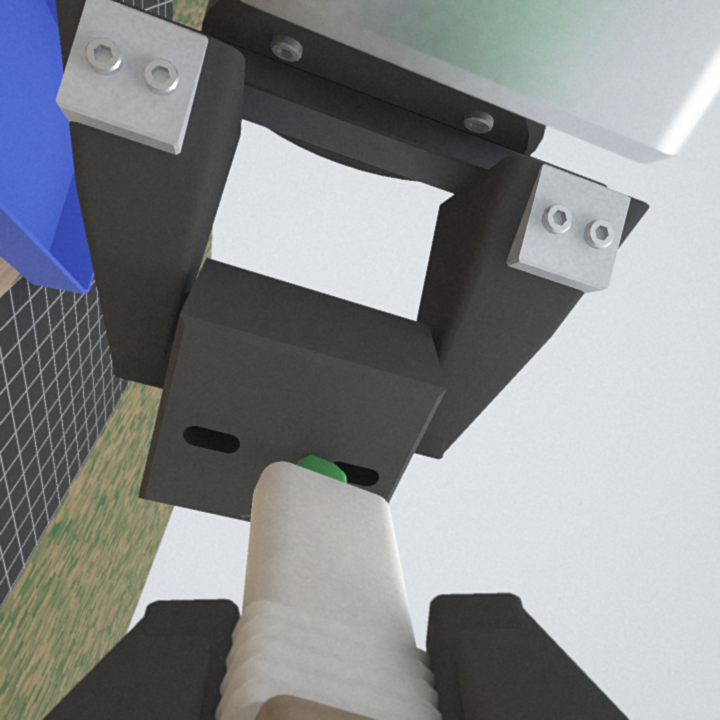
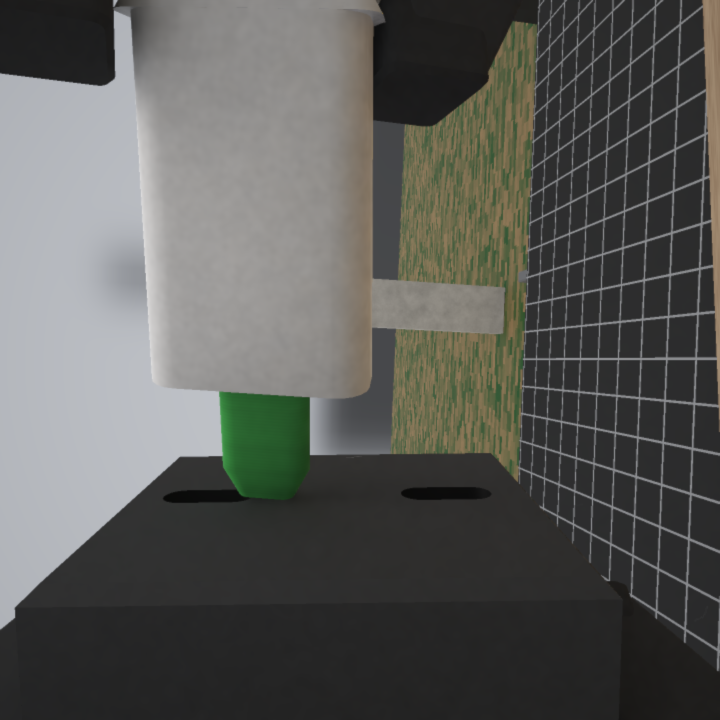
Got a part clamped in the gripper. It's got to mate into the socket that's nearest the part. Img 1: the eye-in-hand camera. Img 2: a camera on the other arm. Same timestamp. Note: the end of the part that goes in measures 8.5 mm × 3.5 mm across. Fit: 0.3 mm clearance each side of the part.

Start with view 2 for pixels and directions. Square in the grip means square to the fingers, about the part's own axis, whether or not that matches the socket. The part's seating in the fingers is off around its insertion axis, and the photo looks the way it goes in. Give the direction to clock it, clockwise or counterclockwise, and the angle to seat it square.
counterclockwise, 25°
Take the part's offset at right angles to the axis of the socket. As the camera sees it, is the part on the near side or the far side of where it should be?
the near side
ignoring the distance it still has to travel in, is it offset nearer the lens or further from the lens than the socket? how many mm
nearer the lens, 1.8 mm
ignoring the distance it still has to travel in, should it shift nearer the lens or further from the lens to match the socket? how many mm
further from the lens, 1.8 mm
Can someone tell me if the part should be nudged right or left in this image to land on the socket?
It should be nudged left.
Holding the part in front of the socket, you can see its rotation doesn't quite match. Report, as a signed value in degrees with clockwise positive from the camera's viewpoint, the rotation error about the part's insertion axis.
+6 degrees
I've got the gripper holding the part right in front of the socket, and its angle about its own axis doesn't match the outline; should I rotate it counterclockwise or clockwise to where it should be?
Rotate it 6° counterclockwise.
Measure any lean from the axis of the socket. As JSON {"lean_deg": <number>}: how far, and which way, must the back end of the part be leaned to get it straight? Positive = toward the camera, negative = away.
{"lean_deg": -14}
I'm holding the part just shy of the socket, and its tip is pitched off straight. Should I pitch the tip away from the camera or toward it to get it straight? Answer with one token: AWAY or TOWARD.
TOWARD
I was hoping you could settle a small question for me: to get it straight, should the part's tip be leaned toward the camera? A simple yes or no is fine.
Yes
